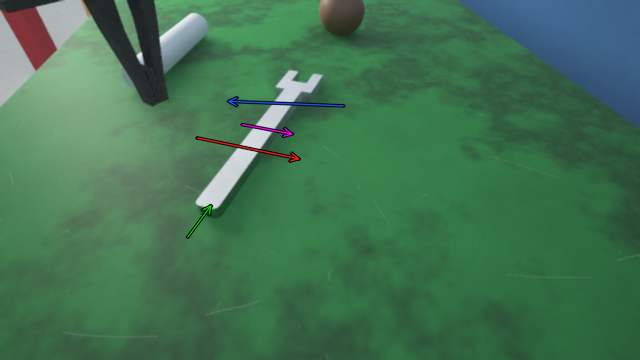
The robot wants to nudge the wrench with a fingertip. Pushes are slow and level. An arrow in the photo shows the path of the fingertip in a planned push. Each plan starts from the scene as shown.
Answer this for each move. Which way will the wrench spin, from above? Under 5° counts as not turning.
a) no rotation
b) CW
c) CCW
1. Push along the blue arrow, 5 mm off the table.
c
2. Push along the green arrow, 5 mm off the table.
a
